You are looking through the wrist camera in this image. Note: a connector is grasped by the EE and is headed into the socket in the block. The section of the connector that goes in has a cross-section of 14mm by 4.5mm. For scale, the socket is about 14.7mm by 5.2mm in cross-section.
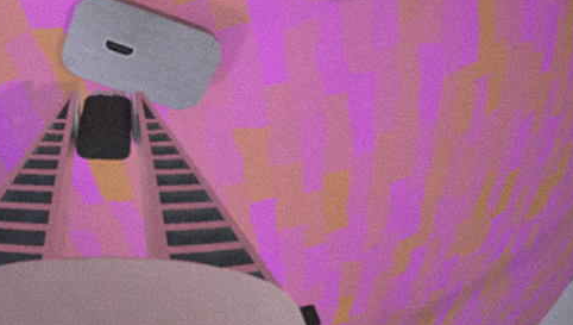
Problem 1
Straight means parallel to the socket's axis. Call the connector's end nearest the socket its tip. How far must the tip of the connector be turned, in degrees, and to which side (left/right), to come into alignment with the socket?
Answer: 3 degrees, right
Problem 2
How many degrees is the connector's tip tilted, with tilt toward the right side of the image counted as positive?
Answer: -3°
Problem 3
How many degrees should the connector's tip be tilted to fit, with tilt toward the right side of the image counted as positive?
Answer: 3°
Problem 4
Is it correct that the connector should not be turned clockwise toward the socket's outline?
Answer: No
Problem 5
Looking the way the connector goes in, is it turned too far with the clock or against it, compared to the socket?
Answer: Against it
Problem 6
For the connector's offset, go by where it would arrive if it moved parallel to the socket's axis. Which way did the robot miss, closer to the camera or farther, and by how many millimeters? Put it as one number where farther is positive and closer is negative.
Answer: +4.1 mm
